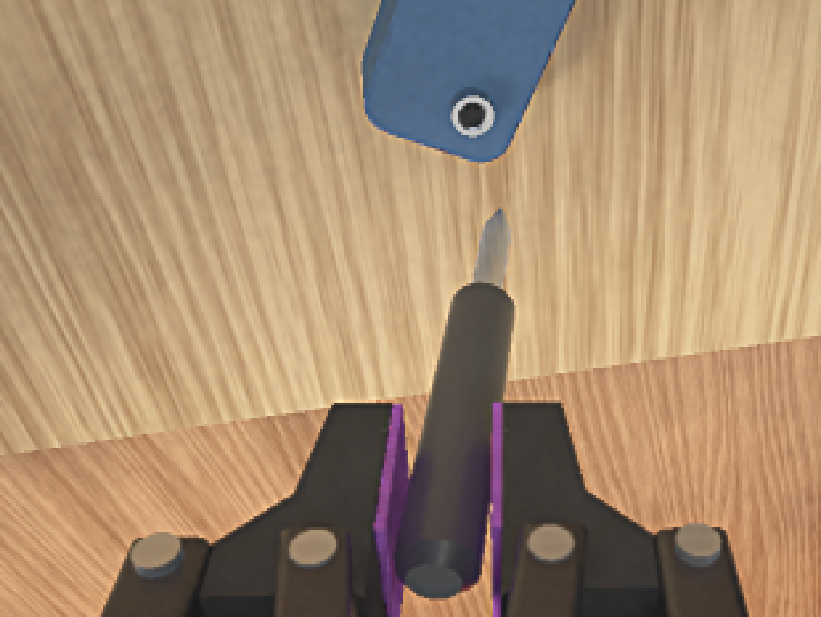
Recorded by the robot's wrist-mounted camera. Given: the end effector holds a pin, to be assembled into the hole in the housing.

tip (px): [501, 209]
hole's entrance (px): [473, 116]
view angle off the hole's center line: 26°
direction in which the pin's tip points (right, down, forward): [0.03, -0.62, 0.78]
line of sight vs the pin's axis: 30°
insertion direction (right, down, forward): [-0.20, -0.64, 0.74]
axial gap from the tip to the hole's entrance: 4.96 cm
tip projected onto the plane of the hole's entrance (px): [471, 97]

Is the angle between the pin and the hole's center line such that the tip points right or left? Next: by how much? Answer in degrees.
right, 12°

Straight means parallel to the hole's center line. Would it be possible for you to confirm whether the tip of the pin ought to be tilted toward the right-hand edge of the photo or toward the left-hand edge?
It ought to be tilted toward the left-hand edge.

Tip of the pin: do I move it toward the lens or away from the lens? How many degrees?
Toward the lens, 4°

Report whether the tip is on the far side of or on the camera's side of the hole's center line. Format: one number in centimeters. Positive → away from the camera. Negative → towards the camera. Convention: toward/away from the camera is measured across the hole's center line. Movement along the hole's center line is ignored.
-0.47

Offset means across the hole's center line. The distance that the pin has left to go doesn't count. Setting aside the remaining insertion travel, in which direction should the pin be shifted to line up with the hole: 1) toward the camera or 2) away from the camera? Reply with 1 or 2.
2
